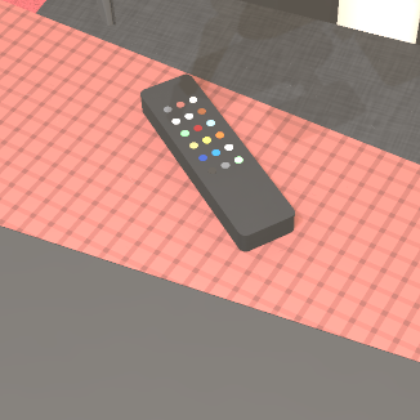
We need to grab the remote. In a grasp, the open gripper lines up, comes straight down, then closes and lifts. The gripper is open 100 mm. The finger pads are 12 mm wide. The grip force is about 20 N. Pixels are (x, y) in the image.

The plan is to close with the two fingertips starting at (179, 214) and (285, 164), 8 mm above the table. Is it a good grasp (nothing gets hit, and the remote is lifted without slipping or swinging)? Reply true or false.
true
